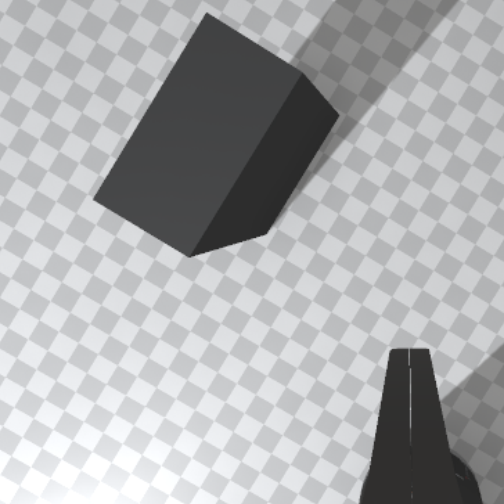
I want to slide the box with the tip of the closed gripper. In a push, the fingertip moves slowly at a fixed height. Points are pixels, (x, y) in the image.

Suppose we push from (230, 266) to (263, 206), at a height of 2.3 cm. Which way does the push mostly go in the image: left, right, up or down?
up

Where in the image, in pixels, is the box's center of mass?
(243, 148)

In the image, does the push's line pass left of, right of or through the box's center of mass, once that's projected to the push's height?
Right of it

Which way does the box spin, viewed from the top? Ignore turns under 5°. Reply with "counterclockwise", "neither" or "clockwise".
counterclockwise
